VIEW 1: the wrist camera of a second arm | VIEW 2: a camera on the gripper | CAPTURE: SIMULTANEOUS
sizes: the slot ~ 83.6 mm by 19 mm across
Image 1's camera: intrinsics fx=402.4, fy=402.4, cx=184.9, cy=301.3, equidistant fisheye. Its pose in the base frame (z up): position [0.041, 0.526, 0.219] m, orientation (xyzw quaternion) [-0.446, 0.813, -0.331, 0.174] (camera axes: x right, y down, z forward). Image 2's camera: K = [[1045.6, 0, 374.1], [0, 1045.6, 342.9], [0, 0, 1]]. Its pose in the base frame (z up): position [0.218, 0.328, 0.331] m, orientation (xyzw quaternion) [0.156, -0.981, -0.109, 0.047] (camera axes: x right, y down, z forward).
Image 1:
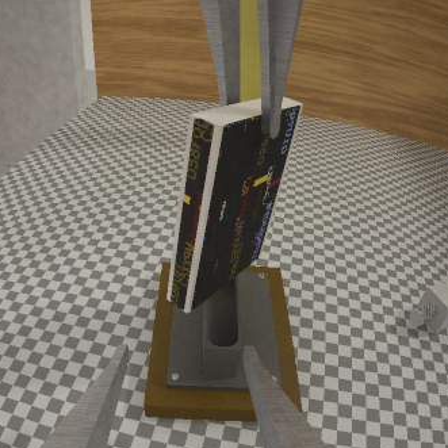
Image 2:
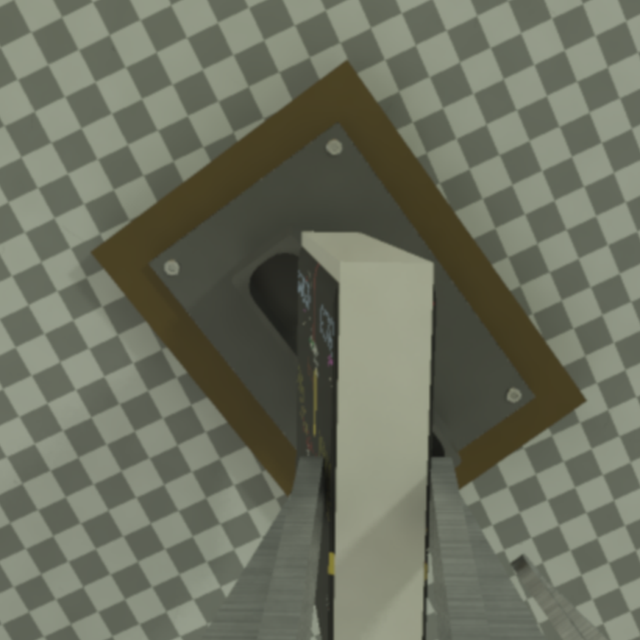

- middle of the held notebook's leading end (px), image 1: [217, 275]
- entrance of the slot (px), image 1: [222, 296]
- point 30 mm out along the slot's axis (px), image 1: [225, 262]
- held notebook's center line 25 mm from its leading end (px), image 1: [224, 245]
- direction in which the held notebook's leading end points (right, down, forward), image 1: [-0.12, 0.70, 0.70]
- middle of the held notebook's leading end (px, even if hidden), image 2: [329, 378]
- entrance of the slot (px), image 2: [349, 373]
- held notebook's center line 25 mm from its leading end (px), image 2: [337, 396]
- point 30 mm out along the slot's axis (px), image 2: [353, 401]
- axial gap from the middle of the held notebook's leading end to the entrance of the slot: 13.7 mm
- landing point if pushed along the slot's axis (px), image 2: [328, 366]
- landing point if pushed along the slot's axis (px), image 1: [216, 290]
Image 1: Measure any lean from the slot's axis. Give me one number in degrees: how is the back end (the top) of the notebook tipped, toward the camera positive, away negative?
-2°
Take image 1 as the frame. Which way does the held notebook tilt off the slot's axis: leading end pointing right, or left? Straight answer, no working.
left
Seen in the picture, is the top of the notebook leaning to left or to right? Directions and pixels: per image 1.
right
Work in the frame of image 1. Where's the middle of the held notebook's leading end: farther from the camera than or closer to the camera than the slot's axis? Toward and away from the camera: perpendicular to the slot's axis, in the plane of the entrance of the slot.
farther
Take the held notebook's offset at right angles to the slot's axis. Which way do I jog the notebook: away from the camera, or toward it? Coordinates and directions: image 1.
toward
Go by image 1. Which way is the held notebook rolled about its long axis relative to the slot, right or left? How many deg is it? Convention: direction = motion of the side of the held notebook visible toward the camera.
38 degrees left
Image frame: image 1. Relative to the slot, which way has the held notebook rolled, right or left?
left
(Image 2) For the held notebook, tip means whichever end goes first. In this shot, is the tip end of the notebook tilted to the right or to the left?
It's tilted to the left.
